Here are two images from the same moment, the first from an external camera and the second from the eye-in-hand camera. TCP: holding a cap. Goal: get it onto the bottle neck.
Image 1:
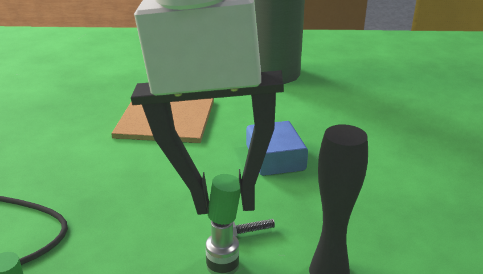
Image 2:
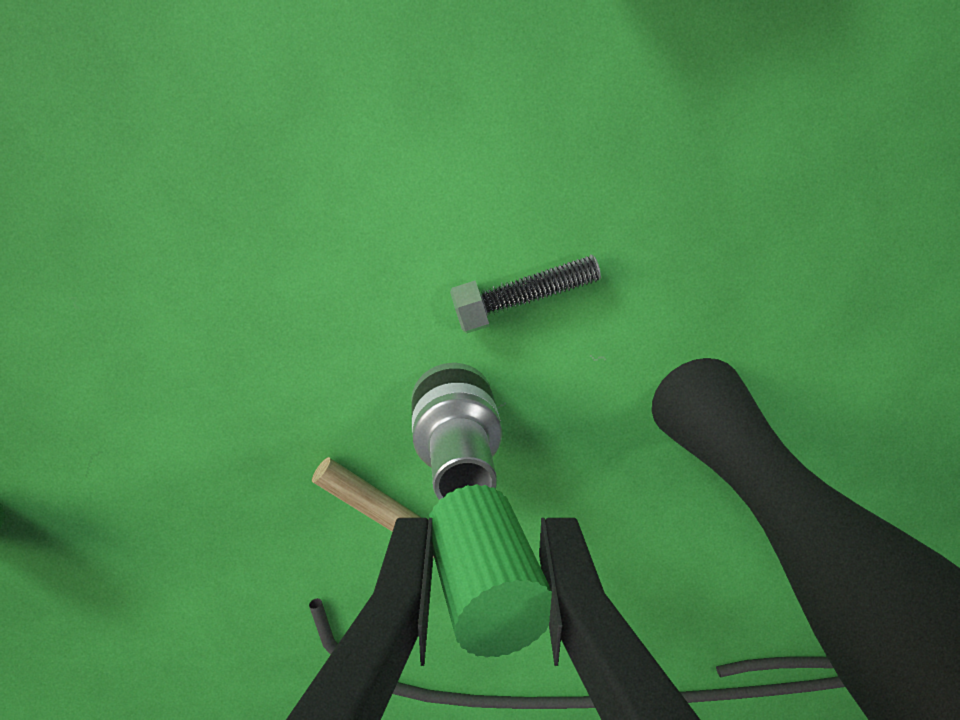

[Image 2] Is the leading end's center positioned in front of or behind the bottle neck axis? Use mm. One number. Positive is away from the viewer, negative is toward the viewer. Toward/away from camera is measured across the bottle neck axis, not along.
3.6
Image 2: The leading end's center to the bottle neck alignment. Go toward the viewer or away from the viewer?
toward
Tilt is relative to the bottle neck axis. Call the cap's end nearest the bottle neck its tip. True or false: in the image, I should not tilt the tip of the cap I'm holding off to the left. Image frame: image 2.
True
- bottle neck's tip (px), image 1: (222, 221)
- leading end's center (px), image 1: (221, 215)
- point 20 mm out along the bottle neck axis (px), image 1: (221, 199)
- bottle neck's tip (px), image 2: (465, 484)
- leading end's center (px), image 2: (469, 520)
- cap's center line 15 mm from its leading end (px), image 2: (487, 567)
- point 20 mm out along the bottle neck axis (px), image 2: (474, 543)
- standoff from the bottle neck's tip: 8.7 mm
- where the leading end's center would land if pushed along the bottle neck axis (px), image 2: (465, 496)
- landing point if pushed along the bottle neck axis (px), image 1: (221, 224)
